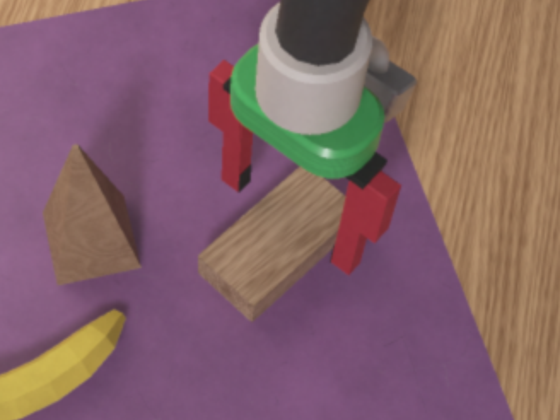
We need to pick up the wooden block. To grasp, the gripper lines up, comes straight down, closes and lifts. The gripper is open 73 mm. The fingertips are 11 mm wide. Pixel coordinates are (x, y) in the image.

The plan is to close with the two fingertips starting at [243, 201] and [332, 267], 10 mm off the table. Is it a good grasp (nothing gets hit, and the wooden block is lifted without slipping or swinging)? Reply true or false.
true
